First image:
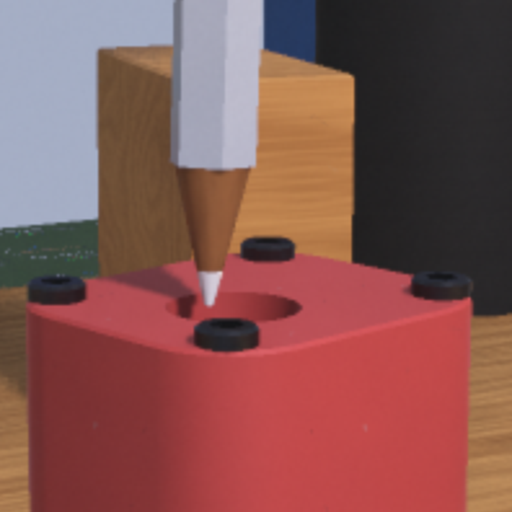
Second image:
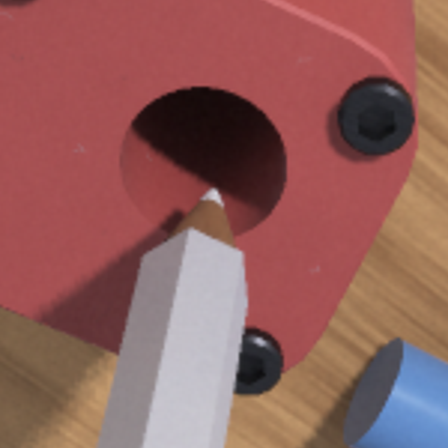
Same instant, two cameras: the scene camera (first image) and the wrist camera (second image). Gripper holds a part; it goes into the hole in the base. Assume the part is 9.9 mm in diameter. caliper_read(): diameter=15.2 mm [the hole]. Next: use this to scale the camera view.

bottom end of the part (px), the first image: [208, 304]
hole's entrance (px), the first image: [233, 307]
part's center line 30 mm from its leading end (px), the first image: [216, 33]
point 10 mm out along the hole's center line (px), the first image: [233, 218]
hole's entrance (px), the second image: [203, 166]
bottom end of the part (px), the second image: [213, 193]
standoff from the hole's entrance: 0.2 mm
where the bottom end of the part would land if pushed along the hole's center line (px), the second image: [213, 192]
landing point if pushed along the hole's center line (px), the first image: [208, 306]
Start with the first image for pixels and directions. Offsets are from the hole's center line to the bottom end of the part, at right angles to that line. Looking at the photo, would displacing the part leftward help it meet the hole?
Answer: No
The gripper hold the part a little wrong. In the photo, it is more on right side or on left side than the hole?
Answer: Left side
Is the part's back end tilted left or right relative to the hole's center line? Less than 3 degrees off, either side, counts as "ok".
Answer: ok
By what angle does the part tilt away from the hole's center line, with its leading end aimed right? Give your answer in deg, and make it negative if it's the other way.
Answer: -1.6
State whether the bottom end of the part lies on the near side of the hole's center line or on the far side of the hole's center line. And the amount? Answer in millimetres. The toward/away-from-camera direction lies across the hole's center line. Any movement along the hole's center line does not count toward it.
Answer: far side, 0.2 mm
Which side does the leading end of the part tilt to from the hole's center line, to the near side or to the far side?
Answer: near side
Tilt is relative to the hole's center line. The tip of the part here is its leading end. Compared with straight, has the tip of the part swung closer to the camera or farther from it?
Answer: closer
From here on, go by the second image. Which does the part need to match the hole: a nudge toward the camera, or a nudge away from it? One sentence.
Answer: It needs a nudge toward the camera.
